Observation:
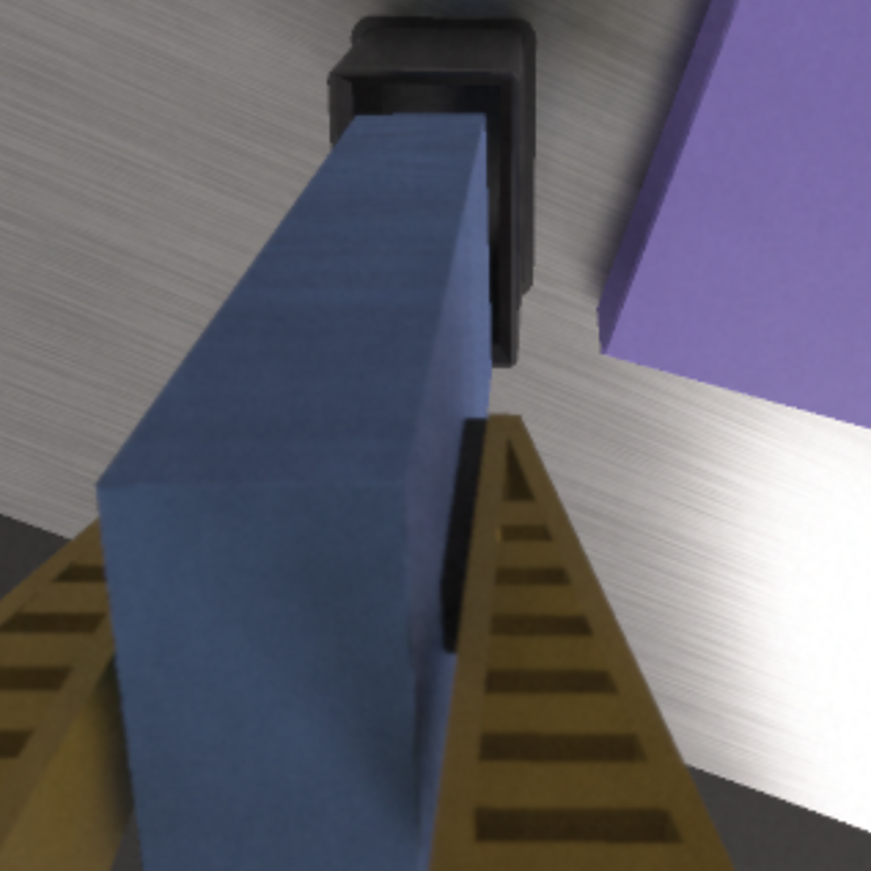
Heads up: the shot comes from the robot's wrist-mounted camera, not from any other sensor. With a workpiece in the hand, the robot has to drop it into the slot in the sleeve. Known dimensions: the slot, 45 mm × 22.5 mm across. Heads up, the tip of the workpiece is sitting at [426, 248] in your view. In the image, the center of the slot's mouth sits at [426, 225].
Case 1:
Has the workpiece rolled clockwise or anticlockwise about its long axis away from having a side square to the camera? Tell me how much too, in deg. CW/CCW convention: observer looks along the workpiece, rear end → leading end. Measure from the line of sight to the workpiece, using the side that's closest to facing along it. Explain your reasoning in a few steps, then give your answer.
Across its leading end, its midline runs from [363, 249] to [488, 247]
Square to the camera, that would run from [365, 232] to [486, 264]
So it's rolled about 17° anticlockwise
Answer: 17° anticlockwise
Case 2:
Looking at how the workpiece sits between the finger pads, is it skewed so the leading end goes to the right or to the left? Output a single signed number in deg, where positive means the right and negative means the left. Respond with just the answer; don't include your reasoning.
-1
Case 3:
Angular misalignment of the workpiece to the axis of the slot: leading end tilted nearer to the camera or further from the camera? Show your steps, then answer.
If it were straight, the workpiece would be seen about 32° from end-on
It's seen about 30° from end-on
Its rear end leans 32 - 30 = 2° nearer to the camera, so its leading end points further from the camera
Answer: Further
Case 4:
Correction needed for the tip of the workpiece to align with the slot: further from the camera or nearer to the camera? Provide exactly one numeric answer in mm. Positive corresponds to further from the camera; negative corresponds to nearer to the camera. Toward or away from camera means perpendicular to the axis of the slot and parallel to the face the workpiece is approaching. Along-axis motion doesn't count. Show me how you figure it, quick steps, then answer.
Leading end at [426, 248], slot at [426, 225]
Gap along the axis ≈ 9.4 mm
Pushed straight in, it lands at [435, 215]
Its miss has a component of 12.5 px nearer to the camera
Scale that way ≈ 5.84 px/mm
Offset = 12.5 / 5.84 = 2.1 mm
Answer: 2.1
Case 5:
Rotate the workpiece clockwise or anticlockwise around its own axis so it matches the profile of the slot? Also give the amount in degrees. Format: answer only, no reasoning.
1° clockwise
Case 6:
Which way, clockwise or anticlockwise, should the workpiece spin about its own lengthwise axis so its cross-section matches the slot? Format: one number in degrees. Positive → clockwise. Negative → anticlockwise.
1
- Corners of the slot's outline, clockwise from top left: [348, 87], [498, 90], [498, 353], [359, 350]
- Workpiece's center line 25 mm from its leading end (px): [392, 361]
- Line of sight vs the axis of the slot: 31°
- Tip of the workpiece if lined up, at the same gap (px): [416, 259]
